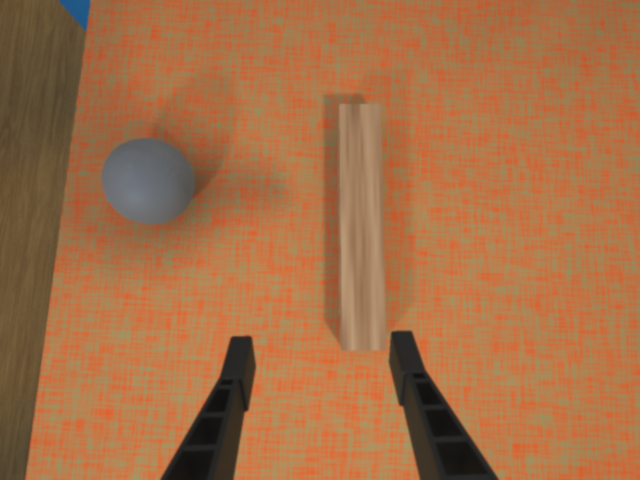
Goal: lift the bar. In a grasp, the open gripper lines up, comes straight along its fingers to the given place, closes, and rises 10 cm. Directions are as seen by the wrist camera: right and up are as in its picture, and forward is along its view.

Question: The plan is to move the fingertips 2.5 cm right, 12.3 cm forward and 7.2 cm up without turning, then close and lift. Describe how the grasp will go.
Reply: It's held firmly, and lifts cleanly.

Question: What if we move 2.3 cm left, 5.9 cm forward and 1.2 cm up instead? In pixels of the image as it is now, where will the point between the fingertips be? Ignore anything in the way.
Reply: (276, 293)

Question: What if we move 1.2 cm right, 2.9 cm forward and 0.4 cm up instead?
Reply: (350, 321)
